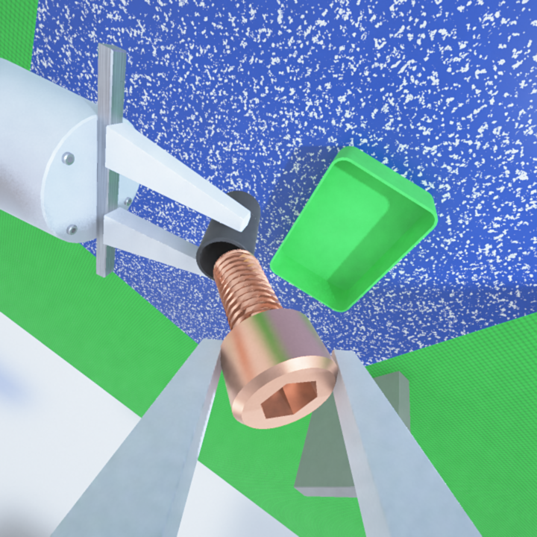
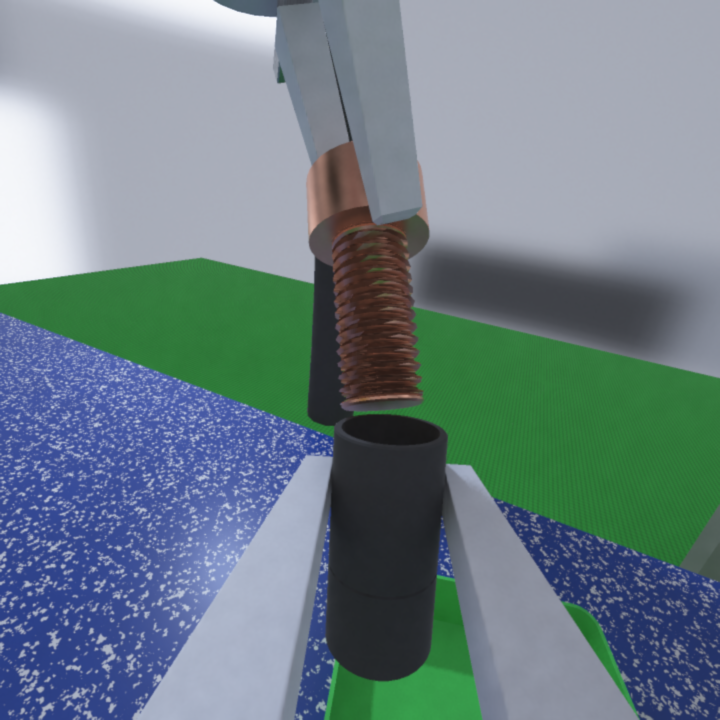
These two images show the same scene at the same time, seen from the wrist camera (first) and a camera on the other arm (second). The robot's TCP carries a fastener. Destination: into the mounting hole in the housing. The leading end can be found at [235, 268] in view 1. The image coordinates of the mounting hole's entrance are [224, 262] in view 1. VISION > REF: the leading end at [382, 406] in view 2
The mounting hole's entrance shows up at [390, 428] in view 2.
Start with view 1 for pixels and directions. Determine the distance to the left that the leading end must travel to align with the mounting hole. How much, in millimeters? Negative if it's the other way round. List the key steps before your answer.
Leading end at [235, 268], mounting hole at [224, 262]
Gap along the axis ≈ 3.5 mm
Pushed straight in, it lands at [236, 263]
Its miss has a component of 12.6 px to the right
Scale that way ≈ 2.31 px/mm
Offset = 12.6 / 2.31 = 5.5 mm
Answer: 5.5
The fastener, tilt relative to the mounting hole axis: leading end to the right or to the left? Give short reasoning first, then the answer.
Leading end at [235, 268]
50 mm back along its center line: [275, 364]
If it were straight, that would be at [211, 372]
The difference has a component of 60.5 px to the right
At about 3.37 px/mm, that's 60.5 / 3.37 = 18.0 mm
Its tail end leans asin(18.0 / 50) = 21° that way, so its leading end points to the left
Answer: left
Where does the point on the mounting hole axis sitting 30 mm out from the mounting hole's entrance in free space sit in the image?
[209, 312]
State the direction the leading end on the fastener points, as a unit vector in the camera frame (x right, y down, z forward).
[-0.32, -0.58, 0.75]
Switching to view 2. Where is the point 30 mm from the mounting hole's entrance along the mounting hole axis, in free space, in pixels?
[398, 290]
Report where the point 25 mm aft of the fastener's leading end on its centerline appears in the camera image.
[374, 305]
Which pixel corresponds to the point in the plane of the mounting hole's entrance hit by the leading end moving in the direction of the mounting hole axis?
[381, 421]
